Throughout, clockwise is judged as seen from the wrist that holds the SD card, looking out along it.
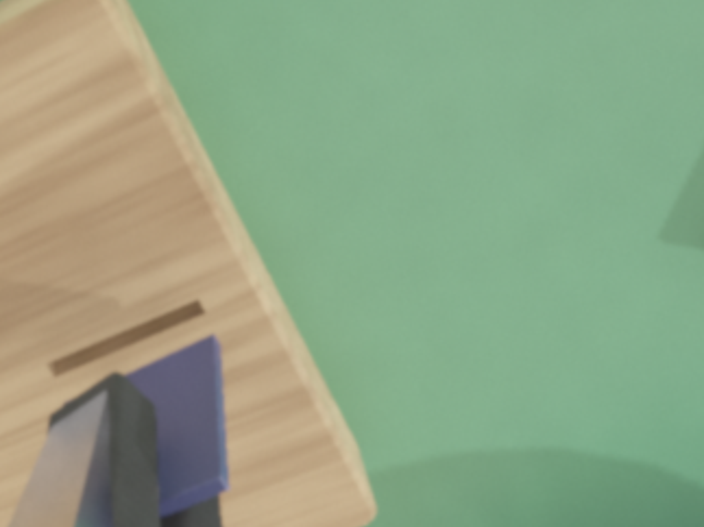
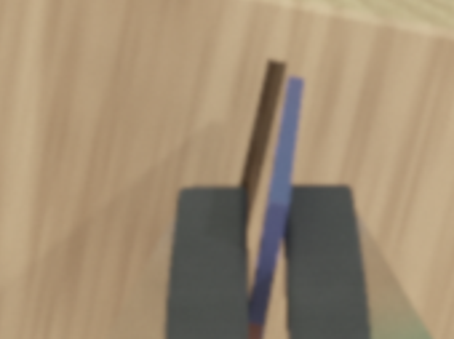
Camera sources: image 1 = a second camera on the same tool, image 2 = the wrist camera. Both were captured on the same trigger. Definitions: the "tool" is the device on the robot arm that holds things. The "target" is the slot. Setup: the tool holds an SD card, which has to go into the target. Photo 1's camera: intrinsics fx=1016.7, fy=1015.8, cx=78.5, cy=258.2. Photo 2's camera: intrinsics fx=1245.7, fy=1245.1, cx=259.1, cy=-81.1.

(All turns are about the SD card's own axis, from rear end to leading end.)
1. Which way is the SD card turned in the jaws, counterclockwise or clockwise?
clockwise
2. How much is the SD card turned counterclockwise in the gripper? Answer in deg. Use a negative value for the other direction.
-10
